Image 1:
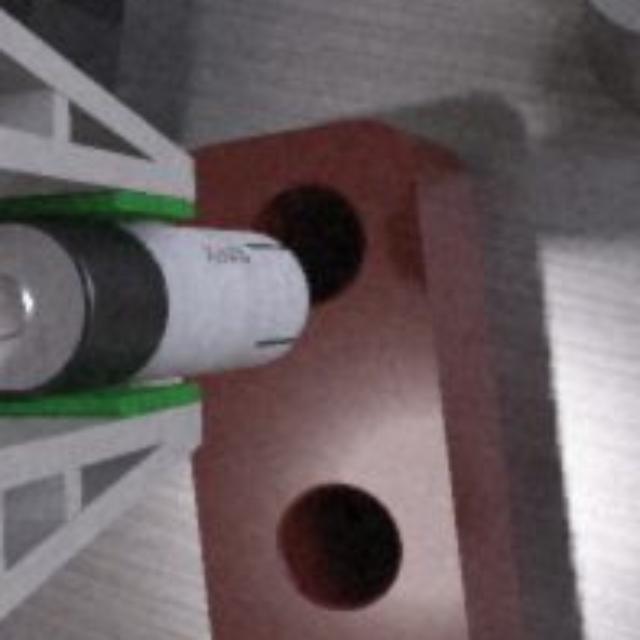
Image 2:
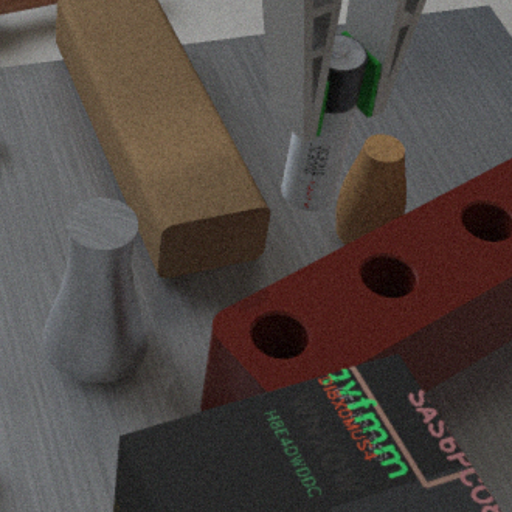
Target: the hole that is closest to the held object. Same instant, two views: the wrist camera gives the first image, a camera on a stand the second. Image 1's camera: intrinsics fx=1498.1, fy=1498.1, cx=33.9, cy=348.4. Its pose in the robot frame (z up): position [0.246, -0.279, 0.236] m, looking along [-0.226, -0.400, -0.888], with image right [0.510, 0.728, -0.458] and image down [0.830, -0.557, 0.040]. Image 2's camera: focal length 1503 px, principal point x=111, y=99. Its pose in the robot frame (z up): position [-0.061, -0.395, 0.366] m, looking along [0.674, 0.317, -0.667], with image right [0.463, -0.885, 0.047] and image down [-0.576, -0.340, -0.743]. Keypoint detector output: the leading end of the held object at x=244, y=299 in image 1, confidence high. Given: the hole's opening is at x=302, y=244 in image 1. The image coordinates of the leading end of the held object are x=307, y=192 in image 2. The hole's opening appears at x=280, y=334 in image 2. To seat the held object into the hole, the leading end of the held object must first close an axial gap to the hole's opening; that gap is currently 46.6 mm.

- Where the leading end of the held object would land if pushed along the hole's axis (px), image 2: x=286, y=306
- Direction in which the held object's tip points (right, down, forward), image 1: [0.49, -0.04, 0.87]
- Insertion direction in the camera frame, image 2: [-0.05, 0.74, 0.67]
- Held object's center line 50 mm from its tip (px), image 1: x=9, y=307
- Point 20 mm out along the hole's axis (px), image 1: x=254, y=241
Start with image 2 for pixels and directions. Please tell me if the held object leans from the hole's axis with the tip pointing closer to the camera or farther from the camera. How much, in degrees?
Farther, 1°
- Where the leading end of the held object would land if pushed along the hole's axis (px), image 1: x=360, y=296
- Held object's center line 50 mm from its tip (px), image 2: x=339, y=51
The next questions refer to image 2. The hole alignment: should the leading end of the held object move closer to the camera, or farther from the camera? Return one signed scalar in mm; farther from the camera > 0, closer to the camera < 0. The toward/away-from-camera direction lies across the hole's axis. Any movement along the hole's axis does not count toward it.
-10.6
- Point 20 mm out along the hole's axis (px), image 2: x=289, y=287
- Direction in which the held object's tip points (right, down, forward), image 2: [-0.06, 0.72, 0.69]
